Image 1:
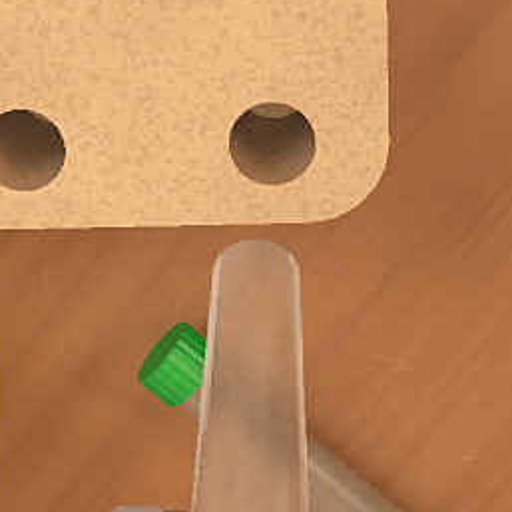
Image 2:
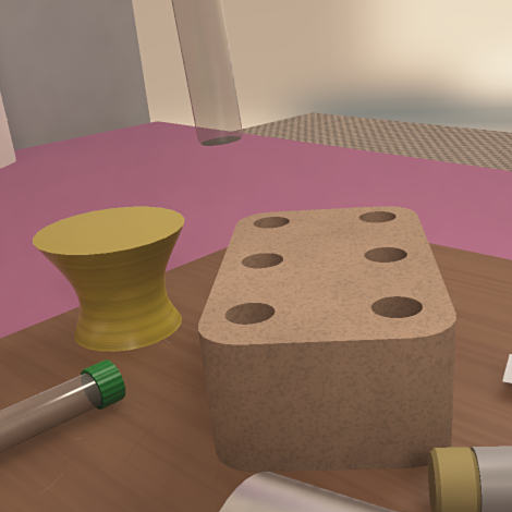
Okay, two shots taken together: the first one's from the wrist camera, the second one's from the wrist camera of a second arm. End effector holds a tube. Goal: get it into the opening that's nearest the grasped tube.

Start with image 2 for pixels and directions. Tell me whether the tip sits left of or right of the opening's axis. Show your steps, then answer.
Tip at (221, 140), opening at (249, 313)
Gap along the axis ≈ 43.2 mm
Pushed straight in, it lands at (240, 310)
Its miss has a component of 9.4 px left
Scale that way ≈ 3.93 px/mm
Offset = 9.4 / 3.93 = 2.4 mm
Answer: left
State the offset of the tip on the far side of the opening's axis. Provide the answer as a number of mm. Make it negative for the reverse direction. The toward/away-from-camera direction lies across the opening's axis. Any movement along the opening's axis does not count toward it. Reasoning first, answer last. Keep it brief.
Image 2: tip at (221, 140), opening at (249, 313)
Image 1: tip at (256, 274), opening at (272, 144)
Let g be the gap along the axis, d the offset away from image 2's camera, and s the offset to the right in image 2
s ≈ -2.4 mm
In image 2 it looks 40.1 mm out along the axis: 0.91 g + 0.42 d = 40.1
In image 1 it looks -1.7 mm across the axis (right is positive): -0.98 d - 0.2 s = -1.7
Solving: g = 43.0 mm, d = 2.2 mm
Answer: 2.2
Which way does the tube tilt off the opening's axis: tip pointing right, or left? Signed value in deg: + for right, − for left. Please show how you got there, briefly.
Tip at (221, 140)
20 mm back along its center line: (205, 48)
If it were straight, that would be at (210, 48)
The difference has a component of 5.8 px left
At about 4.61 px/mm, that's 5.8 / 4.61 = 1.3 mm
Its rear end leans asin(1.3 / 20) = 4° that way, so its tip points right
Answer: 4
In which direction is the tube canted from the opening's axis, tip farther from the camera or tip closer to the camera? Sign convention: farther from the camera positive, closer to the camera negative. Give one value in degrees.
-1
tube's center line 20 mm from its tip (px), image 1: (253, 357)
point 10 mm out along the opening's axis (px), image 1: (272, 165)
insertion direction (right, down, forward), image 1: [0.06, -0.23, 0.97]
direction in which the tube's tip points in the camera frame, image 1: [0.06, -0.29, 0.95]
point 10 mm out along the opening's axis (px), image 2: (246, 276)
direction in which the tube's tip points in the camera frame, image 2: [0.13, 0.90, 0.42]
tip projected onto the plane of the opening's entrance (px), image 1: (260, 161)
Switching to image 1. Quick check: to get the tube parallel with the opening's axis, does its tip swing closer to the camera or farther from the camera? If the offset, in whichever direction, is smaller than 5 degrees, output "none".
none
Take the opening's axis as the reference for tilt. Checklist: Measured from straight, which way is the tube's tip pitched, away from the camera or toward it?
The tip is pitched 4° toward the camera.
